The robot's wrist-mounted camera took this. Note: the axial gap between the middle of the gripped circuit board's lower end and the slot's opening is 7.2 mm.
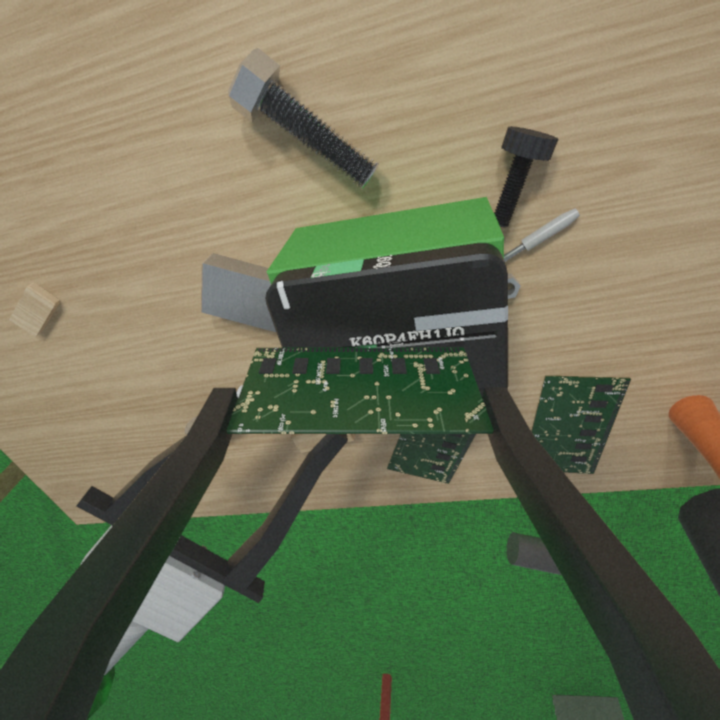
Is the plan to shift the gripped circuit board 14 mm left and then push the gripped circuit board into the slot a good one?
No. That move goes the wrong way. Tilt the gripped circuit board's rear end 6 degrees left and 2 degrees to the far side, pivoting on its leading end. Twist it 11 degrees counterclockwise, as seen from its rear end. Move the gripped circuit board 14 mm right. Then guide it straight in.
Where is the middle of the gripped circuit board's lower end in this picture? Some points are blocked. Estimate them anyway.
(360, 348)
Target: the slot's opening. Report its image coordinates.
(390, 344)
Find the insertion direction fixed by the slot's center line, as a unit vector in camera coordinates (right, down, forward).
[0.11, -0.58, 0.80]
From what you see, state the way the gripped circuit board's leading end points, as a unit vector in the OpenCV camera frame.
[0.00, -0.57, 0.82]
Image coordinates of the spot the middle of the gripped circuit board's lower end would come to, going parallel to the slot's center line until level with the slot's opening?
(361, 340)
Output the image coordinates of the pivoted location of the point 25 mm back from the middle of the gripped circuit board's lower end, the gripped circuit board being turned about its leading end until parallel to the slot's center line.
(353, 382)
